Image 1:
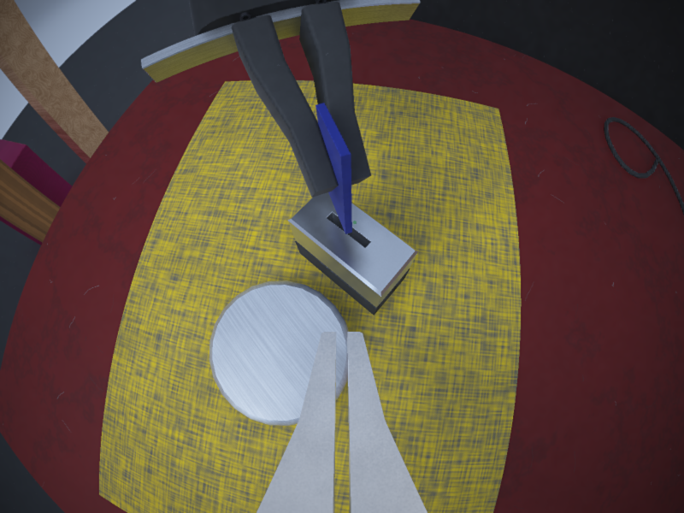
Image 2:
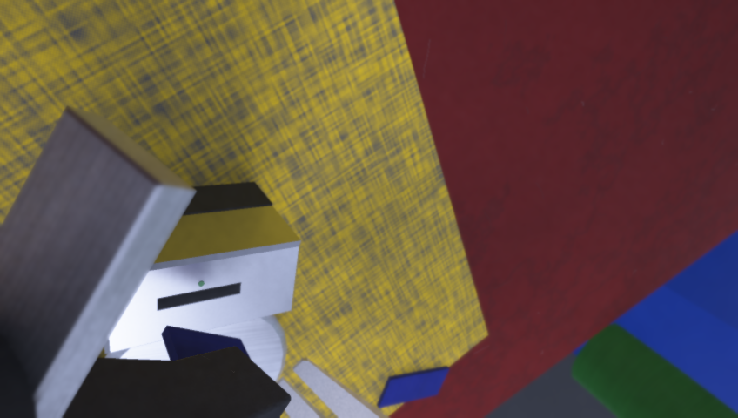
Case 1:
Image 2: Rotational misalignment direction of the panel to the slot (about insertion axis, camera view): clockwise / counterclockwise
clockwise
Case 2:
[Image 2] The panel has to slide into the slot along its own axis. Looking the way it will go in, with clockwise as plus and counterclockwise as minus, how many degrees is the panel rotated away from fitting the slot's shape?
+29°
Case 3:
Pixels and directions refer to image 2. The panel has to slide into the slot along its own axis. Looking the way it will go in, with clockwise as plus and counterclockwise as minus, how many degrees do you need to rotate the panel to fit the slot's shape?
-29°
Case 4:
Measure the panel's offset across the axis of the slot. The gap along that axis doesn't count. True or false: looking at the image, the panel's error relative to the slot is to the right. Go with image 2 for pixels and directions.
False
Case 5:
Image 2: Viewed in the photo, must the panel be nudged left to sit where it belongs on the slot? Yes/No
No
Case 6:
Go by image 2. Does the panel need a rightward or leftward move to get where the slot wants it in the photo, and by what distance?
Rightward, 4 mm
